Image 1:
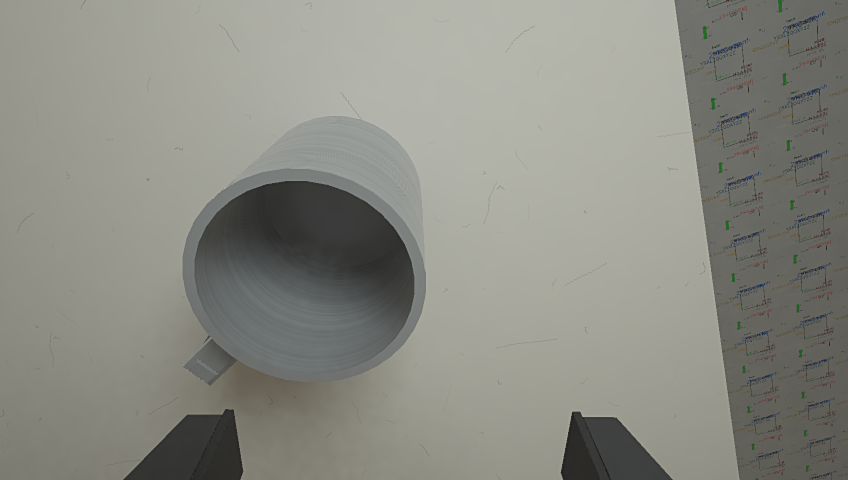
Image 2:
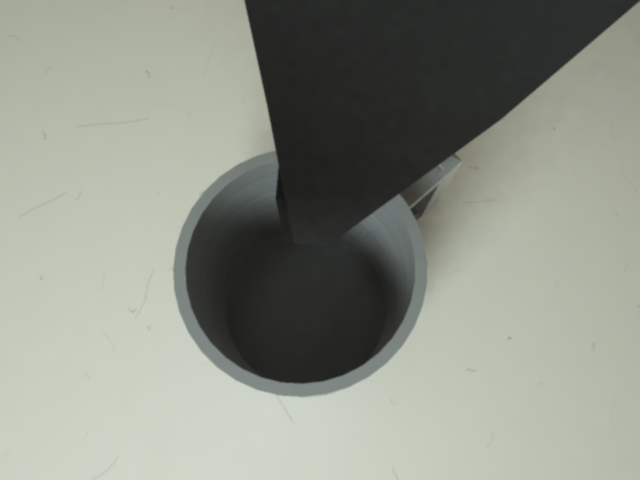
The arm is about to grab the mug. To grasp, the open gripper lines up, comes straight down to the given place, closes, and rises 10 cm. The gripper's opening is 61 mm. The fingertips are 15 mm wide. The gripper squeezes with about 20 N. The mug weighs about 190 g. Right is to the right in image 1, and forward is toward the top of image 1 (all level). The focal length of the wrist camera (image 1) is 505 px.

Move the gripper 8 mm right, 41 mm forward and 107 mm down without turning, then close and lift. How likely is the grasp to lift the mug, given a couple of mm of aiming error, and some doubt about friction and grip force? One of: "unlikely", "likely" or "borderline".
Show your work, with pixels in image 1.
Open fingertips: [342, 116] and [516, 120]
Their height above the table: 40 mm
Way in: a finger hits the mug at [310, 170].
Answer: unlikely
